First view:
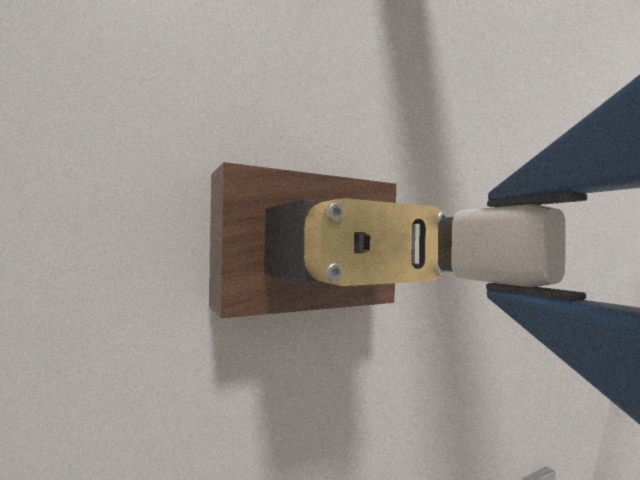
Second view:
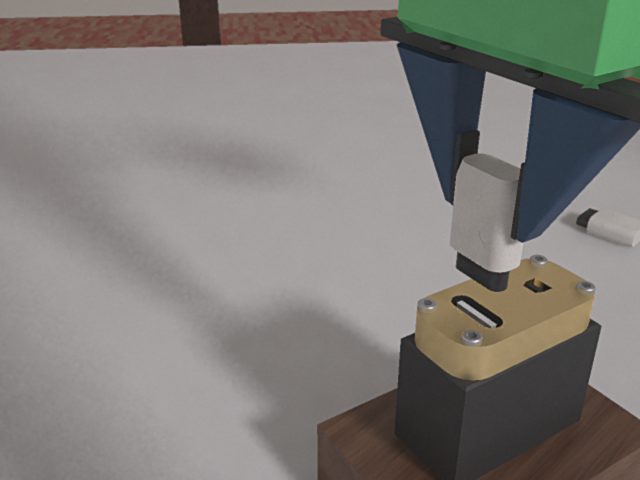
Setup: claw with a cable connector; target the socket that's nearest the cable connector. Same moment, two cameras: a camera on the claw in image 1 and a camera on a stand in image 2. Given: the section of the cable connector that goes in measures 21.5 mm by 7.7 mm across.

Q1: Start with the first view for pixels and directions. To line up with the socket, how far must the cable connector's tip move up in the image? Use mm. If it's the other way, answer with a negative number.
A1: 0
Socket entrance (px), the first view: [418, 243]
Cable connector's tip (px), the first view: [444, 244]
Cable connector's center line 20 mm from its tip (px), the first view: [490, 244]
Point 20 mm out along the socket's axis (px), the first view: [456, 244]
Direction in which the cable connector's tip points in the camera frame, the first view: [-0.47, 0.00, 0.88]
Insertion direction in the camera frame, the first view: [-0.47, 0.00, 0.88]
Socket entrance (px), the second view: [476, 311]
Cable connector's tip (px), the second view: [480, 276]
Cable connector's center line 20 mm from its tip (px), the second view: [487, 224]
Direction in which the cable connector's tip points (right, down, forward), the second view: [0.00, 0.87, 0.49]
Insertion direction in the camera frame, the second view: [0.00, 0.87, 0.49]
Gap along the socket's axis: 14 mm
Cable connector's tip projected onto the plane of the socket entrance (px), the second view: [476, 311]
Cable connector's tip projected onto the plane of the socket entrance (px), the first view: [418, 243]

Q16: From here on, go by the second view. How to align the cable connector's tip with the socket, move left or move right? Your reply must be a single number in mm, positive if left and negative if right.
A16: 0
